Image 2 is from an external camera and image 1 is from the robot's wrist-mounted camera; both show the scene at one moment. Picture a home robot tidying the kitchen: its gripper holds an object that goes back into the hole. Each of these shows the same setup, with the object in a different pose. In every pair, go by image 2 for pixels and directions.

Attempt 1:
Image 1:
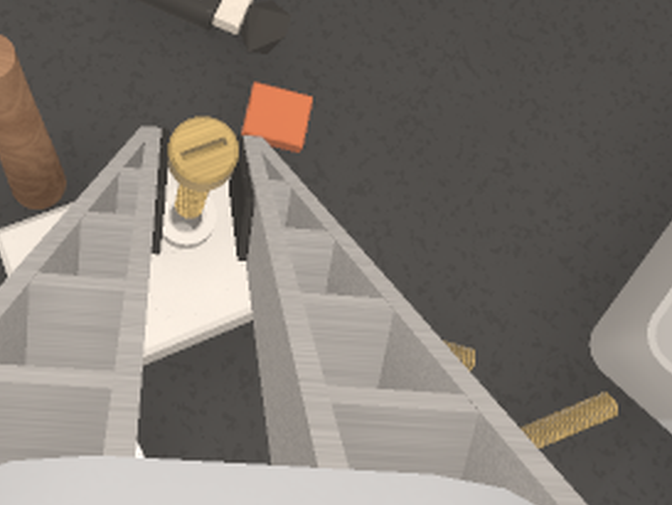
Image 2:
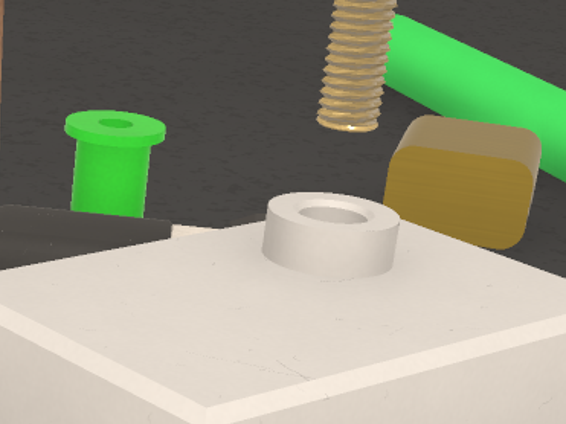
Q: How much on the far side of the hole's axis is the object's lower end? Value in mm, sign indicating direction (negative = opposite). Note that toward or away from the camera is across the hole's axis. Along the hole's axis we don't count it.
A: 0.0

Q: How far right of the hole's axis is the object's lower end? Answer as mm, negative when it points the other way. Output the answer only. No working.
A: 0.0

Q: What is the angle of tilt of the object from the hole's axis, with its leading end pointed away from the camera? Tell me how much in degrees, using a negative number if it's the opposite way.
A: 0

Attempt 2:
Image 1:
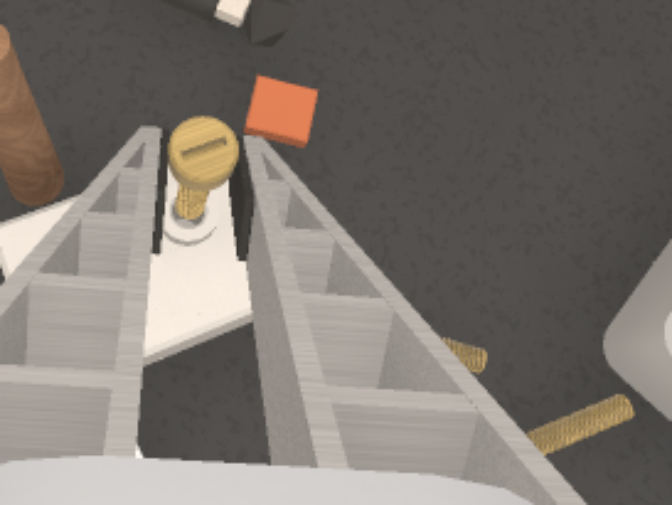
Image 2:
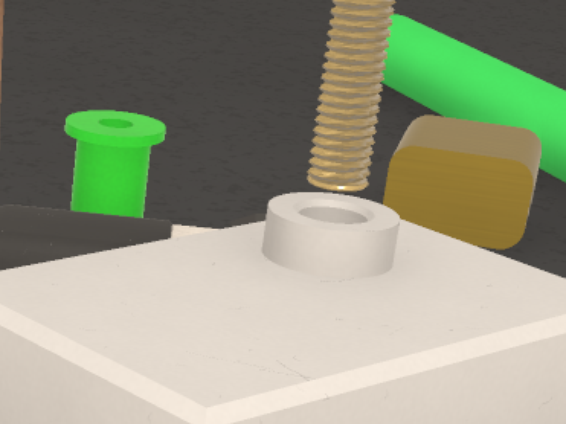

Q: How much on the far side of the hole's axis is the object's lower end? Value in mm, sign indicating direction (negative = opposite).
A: 0.4

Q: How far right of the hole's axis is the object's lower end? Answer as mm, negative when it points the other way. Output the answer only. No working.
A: -0.1

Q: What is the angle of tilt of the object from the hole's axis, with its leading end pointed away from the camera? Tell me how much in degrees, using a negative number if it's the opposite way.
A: 0

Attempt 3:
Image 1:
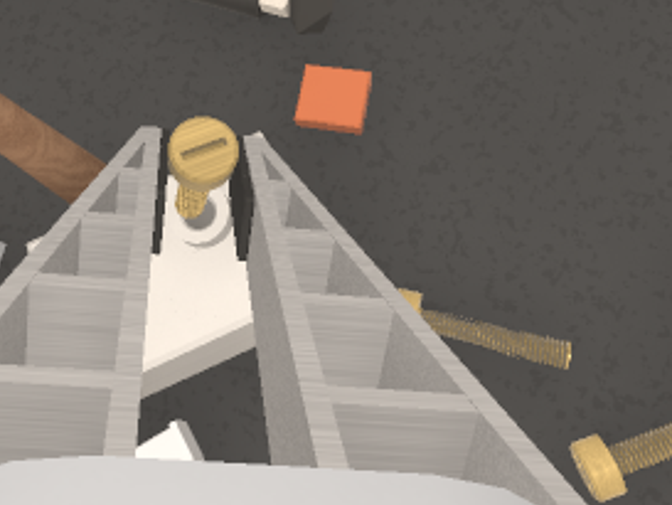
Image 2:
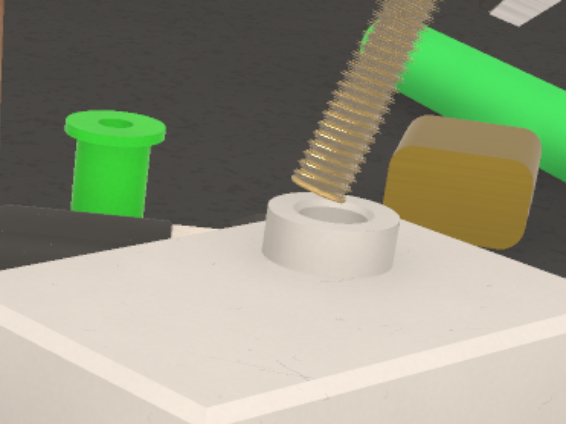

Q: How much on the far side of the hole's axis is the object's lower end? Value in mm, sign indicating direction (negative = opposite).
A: 0.6

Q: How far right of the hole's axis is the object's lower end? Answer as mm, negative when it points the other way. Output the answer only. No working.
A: -2.5

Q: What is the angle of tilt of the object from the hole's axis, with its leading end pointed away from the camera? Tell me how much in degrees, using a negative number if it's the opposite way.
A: -9

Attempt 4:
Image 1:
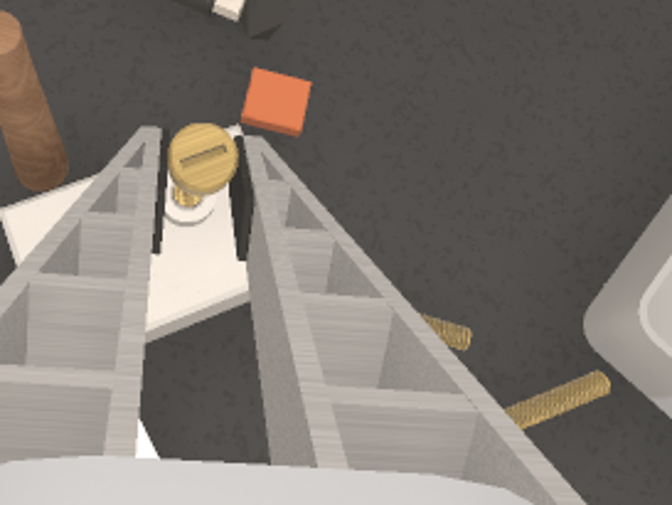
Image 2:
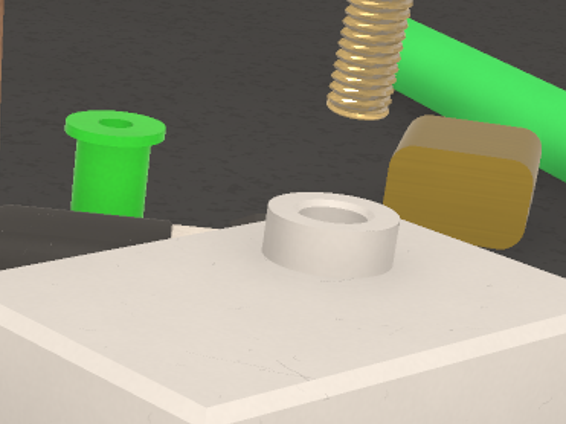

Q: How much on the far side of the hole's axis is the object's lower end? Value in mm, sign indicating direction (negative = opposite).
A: -3.7

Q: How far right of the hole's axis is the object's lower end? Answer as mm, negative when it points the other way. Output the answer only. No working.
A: 1.0

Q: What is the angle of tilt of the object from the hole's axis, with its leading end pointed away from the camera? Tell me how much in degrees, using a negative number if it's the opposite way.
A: 5

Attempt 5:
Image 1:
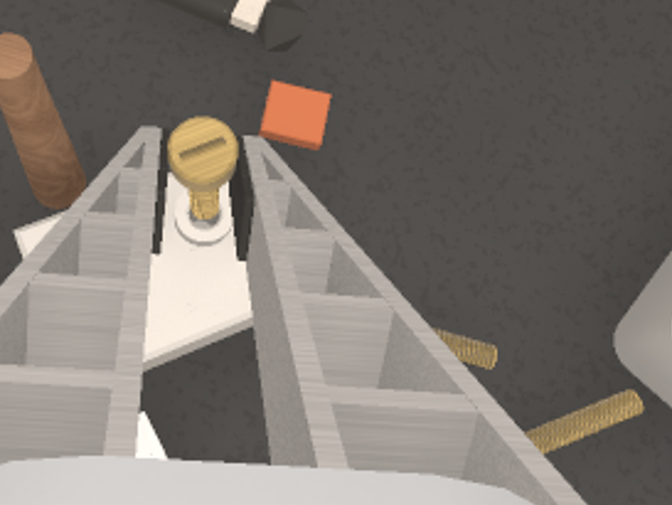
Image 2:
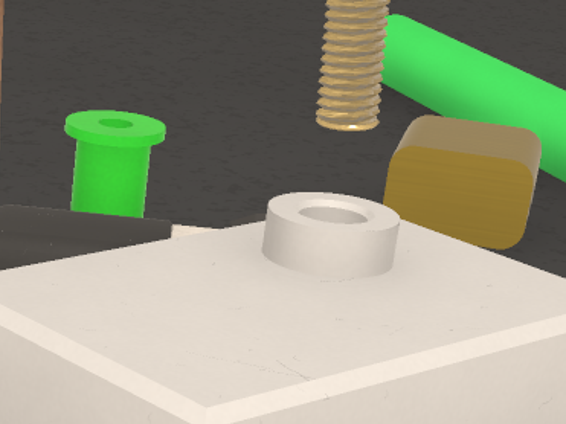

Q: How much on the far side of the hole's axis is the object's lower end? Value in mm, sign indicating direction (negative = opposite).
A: -1.4

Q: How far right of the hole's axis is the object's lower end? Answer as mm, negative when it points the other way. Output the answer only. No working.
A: 0.0

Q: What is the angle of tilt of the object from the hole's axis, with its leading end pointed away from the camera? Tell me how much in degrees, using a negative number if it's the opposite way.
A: 1
